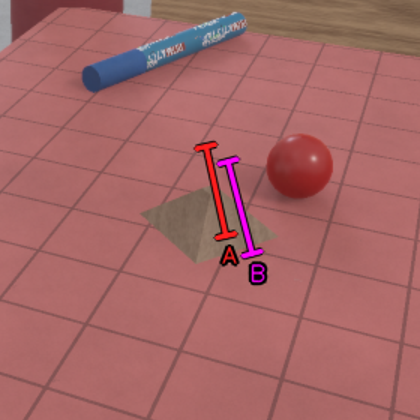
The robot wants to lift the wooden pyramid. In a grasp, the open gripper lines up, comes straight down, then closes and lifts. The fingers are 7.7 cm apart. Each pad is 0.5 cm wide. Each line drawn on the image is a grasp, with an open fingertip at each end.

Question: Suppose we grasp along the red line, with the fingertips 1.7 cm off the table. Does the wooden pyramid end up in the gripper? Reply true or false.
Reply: false
